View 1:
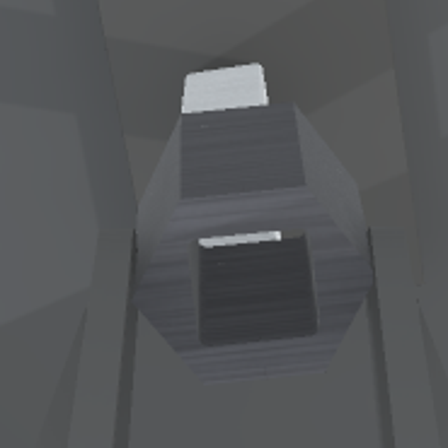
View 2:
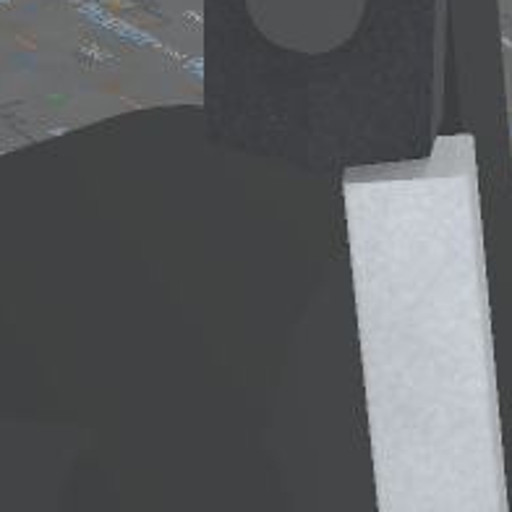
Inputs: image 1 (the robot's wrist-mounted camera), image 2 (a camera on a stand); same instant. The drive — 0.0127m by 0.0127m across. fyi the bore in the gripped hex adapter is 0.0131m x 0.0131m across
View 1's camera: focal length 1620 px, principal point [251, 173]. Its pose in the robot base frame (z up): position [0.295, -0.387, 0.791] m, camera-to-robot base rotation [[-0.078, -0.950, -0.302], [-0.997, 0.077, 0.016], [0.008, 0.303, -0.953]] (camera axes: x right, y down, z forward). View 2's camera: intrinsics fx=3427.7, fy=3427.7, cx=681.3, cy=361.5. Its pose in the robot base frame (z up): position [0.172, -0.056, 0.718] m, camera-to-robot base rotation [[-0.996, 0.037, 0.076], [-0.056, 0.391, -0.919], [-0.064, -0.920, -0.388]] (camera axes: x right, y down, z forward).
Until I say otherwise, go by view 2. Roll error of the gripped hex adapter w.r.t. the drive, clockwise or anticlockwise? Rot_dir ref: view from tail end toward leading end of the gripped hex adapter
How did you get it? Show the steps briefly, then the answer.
Across its leading end, its midline runs from [213, 123] to [436, 137]
Matched to the drive, that would run from [212, 125] to [436, 136]
So it's rolled about 3° clockwise
So: clockwise
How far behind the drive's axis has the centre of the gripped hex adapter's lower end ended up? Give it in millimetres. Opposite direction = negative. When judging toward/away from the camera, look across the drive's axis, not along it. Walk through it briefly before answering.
View 2: leading end at [324, 130], drive at [408, 158]
View 1: leading end at [247, 193], drive at [226, 257]
Let g be the gap along the axis, d the offset away from view 2's camera, and s the offset to the right in view 2
s ≈ -8.1 mm
In view 2 it looks 3.7 mm out along the axis: 0.95 g + 0.33 d = 3.7
In view 1 it looks 2.3 mm across the axis (right is positive): 0.96 d + 0.27 s = 2.3
Solving: g = 2.3 mm, d = 4.7 mm
So: 4.7
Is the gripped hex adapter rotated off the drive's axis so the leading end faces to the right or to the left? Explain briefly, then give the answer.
Leading end at [324, 130]
10 mm back along its center line: [326, 36]
If it were straight, that would be at [314, 36]
The difference has a component of 12.3 px to the right
At about 9.99 px/mm, that's 12.3 / 9.99 = 1.2 mm
Its tail end leans asin(1.2 / 10) = 7° that way, so its leading end points to the left
So: left
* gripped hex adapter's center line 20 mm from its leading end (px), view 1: [252, 272]
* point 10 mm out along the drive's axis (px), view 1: [225, 287]
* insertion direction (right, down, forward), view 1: [-0.01, -0.30, 0.95]
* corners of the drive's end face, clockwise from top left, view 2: [350, 142], [473, 133], [469, 175], [341, 184]
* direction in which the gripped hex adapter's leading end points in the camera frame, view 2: [-0.06, 0.92, 0.38]
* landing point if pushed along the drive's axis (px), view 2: [327, 151]
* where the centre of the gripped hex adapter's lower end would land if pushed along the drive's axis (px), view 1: [247, 187]
